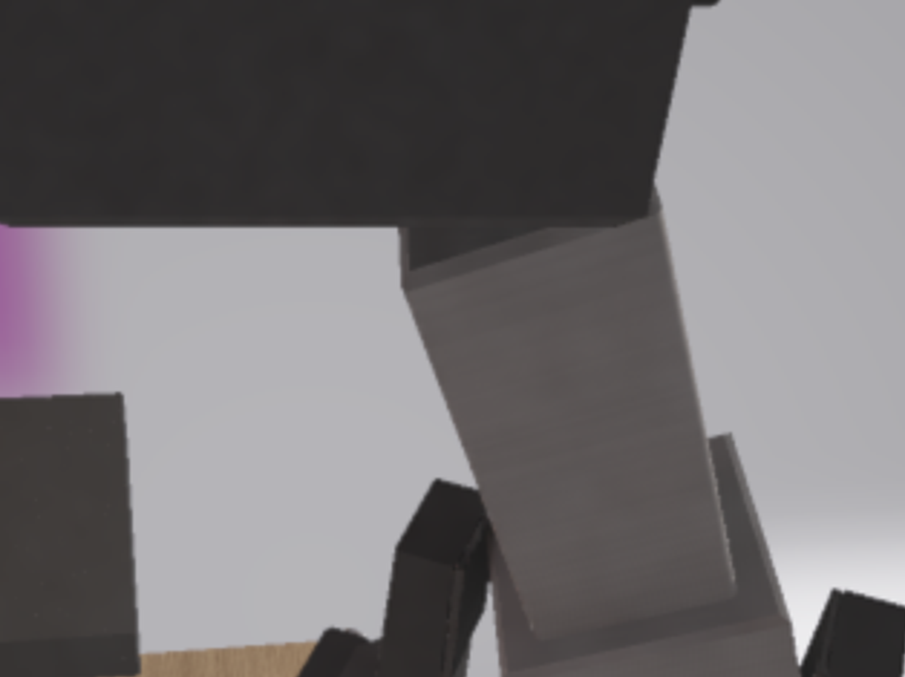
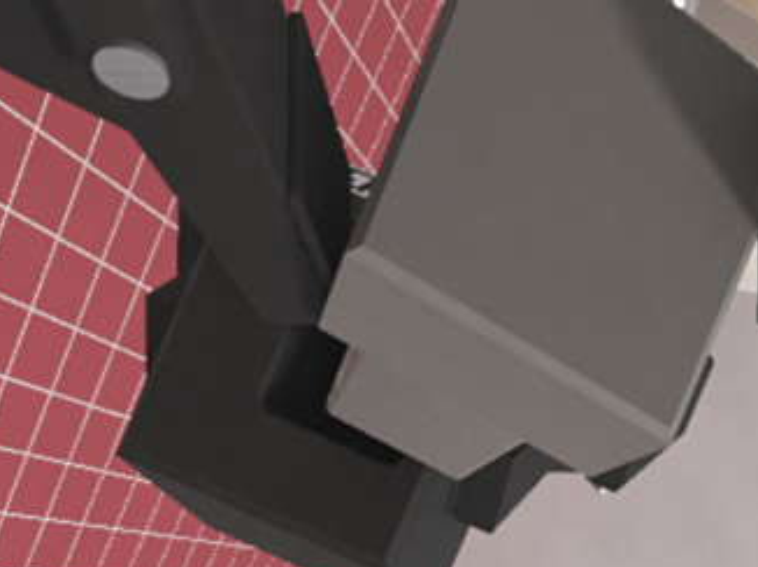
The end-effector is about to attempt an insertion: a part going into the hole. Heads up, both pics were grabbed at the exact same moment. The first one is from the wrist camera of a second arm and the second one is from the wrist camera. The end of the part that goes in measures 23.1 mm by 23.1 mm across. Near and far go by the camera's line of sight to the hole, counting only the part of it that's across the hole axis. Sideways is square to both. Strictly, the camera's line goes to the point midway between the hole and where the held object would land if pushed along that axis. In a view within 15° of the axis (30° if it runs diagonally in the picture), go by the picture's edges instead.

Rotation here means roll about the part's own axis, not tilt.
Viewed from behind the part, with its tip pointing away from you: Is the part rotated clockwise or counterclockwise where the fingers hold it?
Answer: Clockwise

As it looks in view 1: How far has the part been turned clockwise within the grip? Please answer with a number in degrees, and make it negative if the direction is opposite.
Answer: -24

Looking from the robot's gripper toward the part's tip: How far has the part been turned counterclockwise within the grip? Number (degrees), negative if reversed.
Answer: -24

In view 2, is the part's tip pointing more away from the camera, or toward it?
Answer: Away
